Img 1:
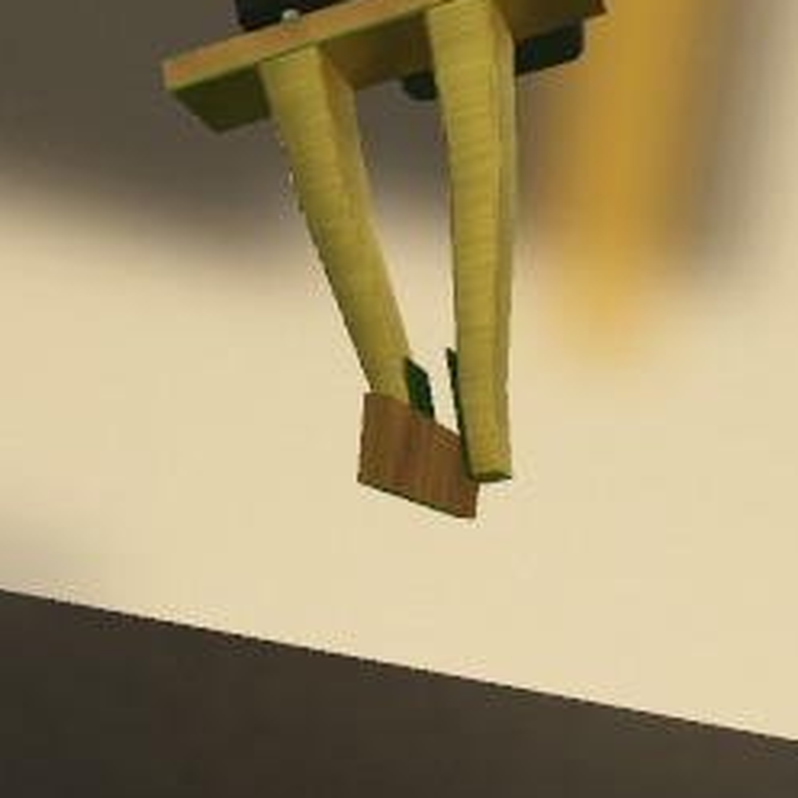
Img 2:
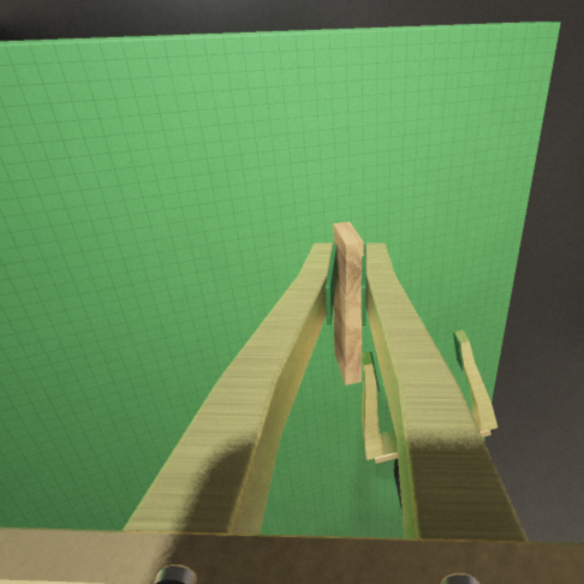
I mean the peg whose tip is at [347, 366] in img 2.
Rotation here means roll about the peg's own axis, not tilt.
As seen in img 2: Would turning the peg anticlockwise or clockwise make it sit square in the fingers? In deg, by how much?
Clockwise, 19°

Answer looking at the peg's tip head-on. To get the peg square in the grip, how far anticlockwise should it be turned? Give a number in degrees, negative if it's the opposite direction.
+19

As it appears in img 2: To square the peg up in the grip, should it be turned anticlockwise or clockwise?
Clockwise

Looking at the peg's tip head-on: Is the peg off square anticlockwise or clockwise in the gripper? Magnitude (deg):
Clockwise, 19°
